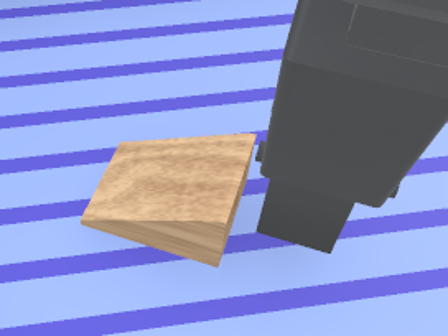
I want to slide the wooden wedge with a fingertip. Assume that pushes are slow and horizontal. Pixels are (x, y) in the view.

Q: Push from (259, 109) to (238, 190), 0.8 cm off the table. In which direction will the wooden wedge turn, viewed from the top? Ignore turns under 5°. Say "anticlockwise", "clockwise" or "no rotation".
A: clockwise
